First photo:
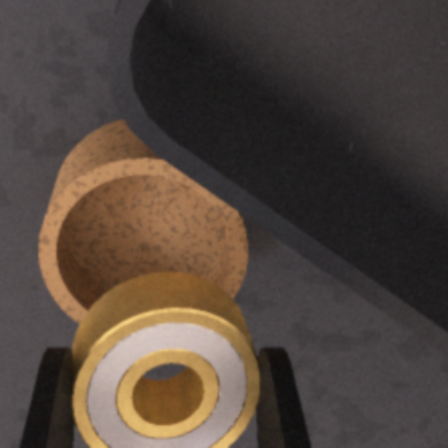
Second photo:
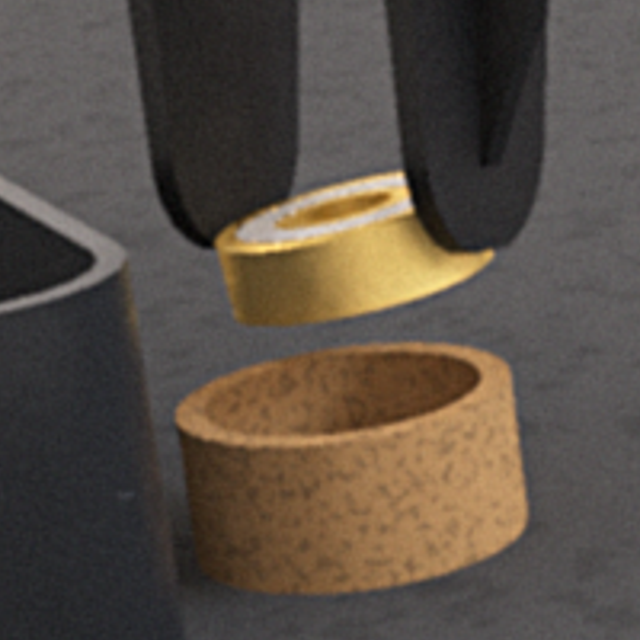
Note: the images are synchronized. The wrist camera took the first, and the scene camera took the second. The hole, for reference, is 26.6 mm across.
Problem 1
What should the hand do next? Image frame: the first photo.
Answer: Swing the held piece's back end 7.0 degrees left, pivoting on its leading end. Shift the held piece 3 mm left and 10 mm towards the camera. Then push it straight in.
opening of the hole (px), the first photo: x=143, y=254
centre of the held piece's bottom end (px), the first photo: x=161, y=350
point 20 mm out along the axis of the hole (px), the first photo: x=138, y=356
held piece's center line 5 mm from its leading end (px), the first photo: x=165, y=378
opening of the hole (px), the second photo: x=342, y=392
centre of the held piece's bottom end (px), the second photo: x=363, y=284
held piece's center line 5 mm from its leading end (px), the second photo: x=351, y=235
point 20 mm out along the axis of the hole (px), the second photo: x=314, y=188
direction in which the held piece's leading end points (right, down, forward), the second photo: [0.24, 0.94, 0.24]
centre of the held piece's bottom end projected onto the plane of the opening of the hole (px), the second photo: x=373, y=358
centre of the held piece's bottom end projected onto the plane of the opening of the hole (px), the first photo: x=161, y=313
